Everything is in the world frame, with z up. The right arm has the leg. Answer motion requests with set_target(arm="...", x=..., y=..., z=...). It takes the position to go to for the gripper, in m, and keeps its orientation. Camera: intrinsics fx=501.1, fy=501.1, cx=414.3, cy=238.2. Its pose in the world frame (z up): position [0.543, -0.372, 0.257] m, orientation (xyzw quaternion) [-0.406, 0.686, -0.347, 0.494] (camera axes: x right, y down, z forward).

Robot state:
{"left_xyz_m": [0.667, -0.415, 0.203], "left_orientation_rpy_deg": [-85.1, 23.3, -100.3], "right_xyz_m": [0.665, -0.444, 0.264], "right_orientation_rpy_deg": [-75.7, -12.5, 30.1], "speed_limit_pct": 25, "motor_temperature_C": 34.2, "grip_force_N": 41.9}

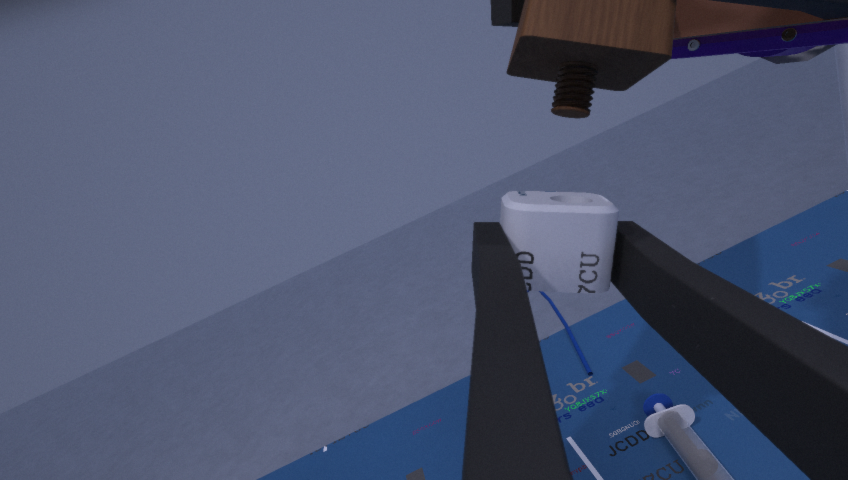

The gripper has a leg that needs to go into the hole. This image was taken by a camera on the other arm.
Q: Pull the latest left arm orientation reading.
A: [-85.1, 23.3, -100.3]
